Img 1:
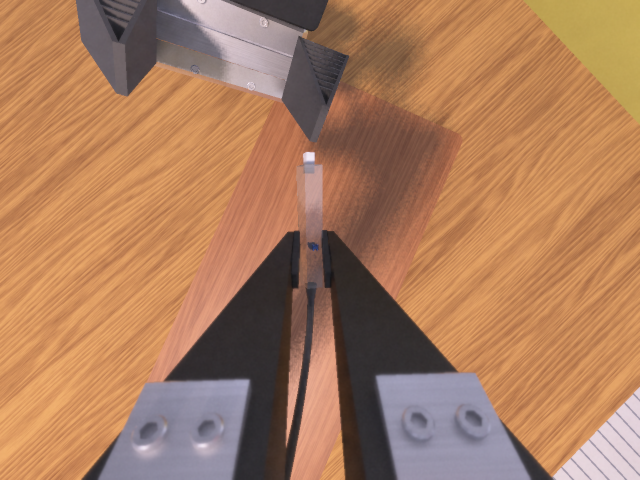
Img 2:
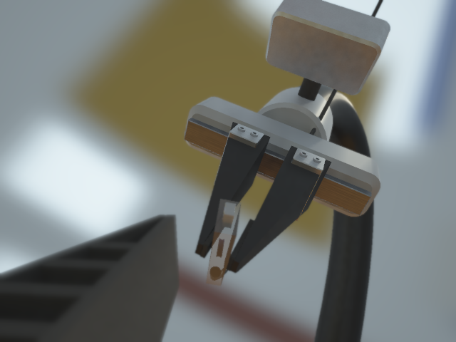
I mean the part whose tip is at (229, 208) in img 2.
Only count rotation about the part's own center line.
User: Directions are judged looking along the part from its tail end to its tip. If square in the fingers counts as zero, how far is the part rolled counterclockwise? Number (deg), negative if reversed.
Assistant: -16.9
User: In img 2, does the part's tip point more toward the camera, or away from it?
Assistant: toward
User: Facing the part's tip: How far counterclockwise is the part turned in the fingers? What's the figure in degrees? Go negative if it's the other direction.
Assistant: +16.9
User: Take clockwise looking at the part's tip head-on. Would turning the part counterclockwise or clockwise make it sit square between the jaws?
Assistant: clockwise
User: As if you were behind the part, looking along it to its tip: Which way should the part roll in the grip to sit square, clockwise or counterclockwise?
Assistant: counterclockwise
